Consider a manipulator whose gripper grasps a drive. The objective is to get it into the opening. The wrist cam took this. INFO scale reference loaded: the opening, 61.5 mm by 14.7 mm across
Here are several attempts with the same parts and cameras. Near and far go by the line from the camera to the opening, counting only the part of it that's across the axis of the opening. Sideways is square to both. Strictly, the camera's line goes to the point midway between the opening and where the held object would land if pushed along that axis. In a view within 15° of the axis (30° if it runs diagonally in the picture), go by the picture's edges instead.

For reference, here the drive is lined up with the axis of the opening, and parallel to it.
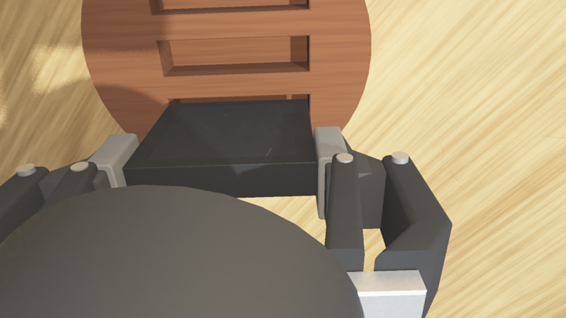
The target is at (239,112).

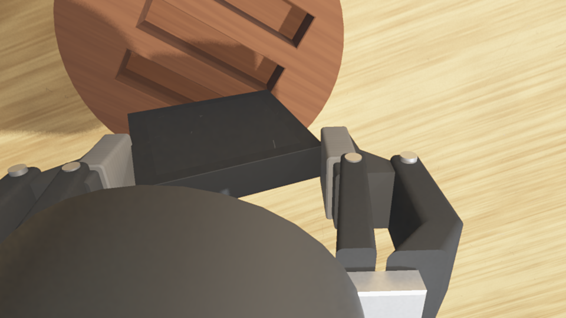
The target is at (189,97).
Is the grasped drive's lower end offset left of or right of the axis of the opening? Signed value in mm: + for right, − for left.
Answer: 8
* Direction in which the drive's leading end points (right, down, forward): [-0.38, -0.47, 0.80]

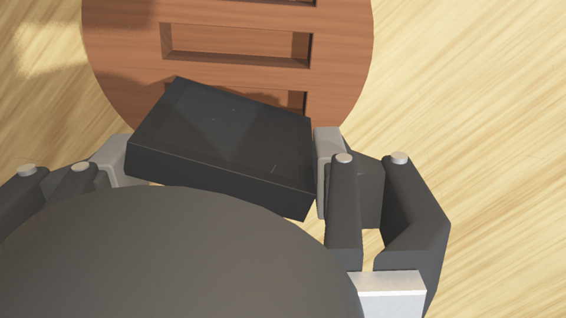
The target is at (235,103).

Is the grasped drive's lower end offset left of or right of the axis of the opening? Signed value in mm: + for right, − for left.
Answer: 3
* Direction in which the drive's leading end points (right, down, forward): [0.02, -0.53, 0.85]

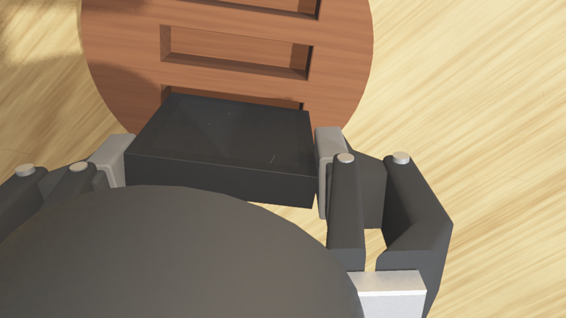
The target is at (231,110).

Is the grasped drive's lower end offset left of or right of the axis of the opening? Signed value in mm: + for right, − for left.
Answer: 4
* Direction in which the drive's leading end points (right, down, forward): [0.00, -0.47, 0.88]

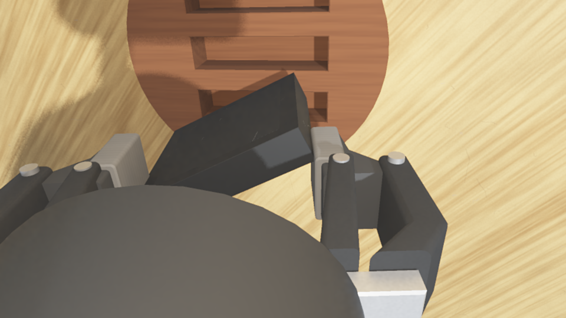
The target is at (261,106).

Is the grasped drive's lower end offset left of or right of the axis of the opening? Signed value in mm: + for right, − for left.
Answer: -7
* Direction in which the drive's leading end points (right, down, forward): [0.00, -0.48, 0.88]

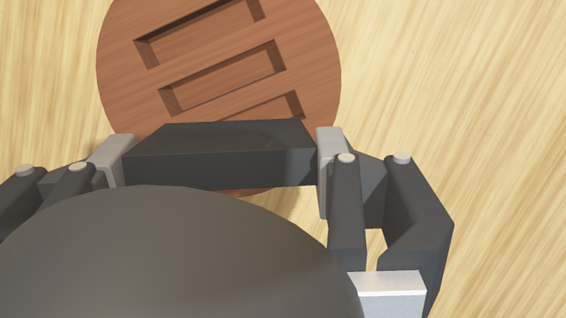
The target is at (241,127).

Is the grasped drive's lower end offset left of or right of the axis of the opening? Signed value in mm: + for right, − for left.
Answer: 0
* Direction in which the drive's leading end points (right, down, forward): [-0.07, -0.26, 0.96]

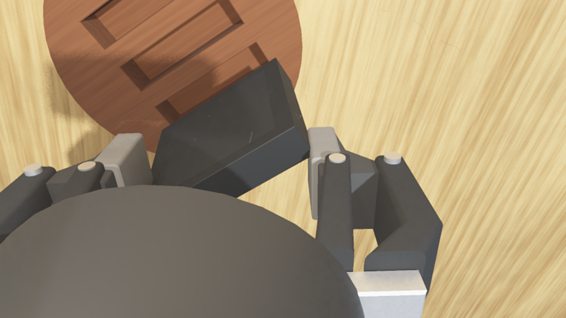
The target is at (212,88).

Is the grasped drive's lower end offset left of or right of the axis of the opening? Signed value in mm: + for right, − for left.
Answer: 8
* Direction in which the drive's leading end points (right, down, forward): [-0.12, -0.57, 0.81]

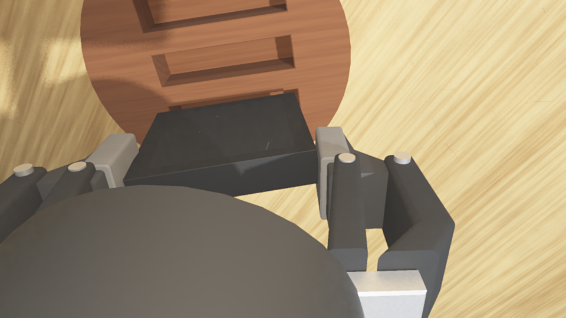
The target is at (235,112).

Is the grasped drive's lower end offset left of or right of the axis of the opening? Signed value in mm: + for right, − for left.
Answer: -2
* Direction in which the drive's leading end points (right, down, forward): [-0.11, -0.47, 0.88]
